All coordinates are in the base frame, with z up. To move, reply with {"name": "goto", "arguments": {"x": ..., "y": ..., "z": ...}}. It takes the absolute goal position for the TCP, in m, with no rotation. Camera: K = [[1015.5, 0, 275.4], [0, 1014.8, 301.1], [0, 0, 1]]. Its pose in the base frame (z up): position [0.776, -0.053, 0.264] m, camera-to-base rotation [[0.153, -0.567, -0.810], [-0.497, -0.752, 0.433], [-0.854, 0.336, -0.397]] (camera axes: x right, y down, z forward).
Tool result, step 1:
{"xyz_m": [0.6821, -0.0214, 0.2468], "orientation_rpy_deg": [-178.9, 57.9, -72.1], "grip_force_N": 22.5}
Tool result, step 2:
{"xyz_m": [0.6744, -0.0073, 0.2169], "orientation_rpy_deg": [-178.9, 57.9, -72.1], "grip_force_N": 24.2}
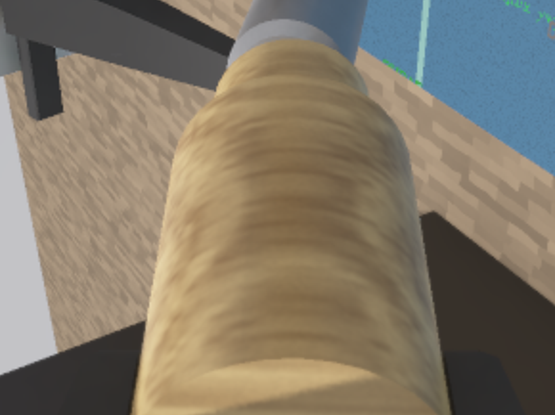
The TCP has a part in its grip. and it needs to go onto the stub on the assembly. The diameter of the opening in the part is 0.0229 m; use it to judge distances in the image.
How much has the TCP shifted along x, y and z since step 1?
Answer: [-0.0077, 0.0141, -0.0299]
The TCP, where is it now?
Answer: [0.6744, -0.0073, 0.2169]
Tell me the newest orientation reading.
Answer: [-178.9, 57.9, -72.1]
